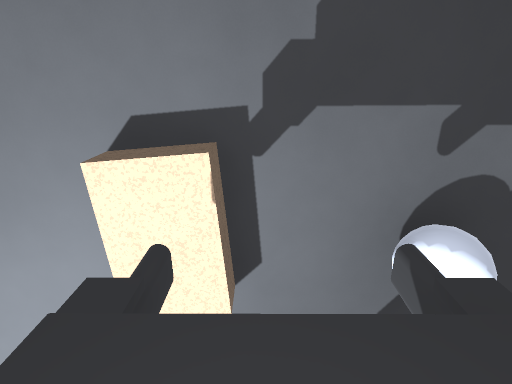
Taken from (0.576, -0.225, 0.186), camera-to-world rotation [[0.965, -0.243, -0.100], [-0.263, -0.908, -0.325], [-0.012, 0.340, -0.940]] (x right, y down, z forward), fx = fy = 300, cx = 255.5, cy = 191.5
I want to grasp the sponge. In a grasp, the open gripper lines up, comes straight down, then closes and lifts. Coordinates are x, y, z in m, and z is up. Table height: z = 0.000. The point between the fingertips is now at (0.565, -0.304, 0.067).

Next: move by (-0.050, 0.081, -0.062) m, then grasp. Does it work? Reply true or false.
false

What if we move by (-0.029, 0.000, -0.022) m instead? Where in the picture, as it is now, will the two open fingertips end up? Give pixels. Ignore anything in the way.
(133, 254) and (321, 254)

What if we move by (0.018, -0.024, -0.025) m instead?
(229, 269) and (412, 269)

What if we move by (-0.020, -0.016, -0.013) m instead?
(153, 285) and (346, 285)

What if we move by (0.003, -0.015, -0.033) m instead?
(201, 253) and (377, 253)
